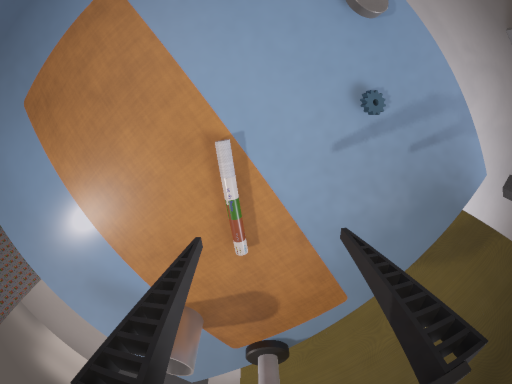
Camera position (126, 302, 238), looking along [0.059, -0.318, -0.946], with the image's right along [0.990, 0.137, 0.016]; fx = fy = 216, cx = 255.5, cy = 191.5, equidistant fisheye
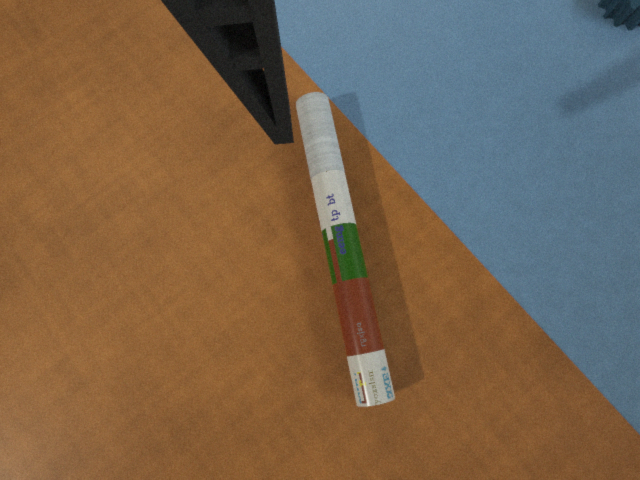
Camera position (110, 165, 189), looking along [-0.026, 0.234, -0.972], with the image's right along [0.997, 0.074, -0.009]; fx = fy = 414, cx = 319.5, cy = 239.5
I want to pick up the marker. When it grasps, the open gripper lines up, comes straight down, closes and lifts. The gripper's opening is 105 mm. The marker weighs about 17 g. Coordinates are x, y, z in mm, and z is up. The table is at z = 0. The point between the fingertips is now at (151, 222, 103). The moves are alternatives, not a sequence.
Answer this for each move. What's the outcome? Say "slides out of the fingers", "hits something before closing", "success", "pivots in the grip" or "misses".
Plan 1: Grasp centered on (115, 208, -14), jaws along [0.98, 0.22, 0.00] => hits something before closing
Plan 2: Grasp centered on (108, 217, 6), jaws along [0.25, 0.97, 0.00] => success
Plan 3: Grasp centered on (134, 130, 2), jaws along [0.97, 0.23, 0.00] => misses
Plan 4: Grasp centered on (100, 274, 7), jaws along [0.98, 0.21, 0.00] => success
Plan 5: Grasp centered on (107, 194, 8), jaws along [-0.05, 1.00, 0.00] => hits something before closing
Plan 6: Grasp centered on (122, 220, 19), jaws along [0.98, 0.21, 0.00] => misses
